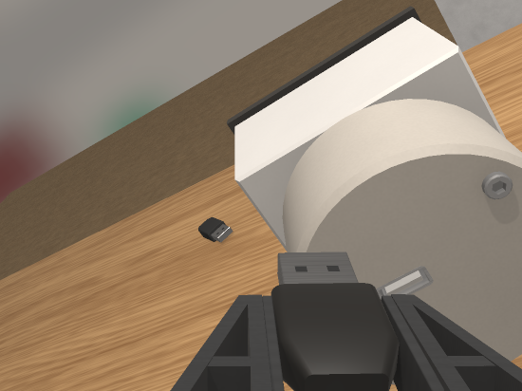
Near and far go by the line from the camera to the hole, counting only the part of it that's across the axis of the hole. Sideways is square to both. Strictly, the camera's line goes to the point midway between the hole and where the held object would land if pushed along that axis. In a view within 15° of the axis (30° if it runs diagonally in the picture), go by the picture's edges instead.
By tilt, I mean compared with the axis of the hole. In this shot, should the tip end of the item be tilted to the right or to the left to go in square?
It should be tilted to the right.

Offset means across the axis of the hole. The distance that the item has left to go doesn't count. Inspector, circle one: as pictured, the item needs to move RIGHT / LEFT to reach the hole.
Right

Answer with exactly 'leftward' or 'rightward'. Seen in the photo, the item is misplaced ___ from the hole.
leftward

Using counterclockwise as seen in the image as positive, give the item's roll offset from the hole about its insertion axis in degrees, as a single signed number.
-33

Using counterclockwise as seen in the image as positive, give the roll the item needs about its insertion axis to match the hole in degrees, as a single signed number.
33

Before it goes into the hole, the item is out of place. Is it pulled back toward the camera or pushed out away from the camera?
Pulled back

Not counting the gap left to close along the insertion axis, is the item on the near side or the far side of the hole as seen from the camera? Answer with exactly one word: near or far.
near

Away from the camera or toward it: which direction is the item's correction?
Away from the camera.

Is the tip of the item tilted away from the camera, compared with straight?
Yes
